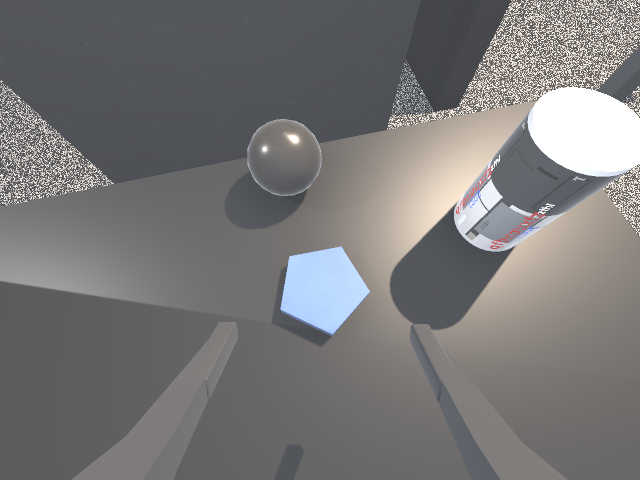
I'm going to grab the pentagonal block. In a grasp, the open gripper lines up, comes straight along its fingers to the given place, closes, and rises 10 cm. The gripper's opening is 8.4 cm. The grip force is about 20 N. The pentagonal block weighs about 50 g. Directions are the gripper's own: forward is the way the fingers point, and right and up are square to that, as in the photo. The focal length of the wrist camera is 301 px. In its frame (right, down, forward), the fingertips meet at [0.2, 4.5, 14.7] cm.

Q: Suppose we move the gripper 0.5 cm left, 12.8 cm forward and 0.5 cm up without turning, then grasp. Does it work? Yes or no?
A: No

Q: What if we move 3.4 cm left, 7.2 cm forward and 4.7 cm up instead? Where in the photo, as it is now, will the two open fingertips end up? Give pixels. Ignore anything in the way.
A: [212, 208] and [336, 209]

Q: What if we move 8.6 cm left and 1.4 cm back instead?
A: [38, 345] and [224, 347]

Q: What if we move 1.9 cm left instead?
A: [200, 330] and [371, 332]

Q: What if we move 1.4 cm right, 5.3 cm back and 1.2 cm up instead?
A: [233, 394] and [506, 398]

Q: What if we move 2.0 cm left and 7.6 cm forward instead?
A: [239, 271] and [354, 272]

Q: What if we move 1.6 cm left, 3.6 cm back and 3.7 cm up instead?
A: [153, 295] and [401, 298]

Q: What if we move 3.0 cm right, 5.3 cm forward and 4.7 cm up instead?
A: [304, 215] and [442, 216]

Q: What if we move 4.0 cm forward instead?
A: [255, 293] and [392, 295]
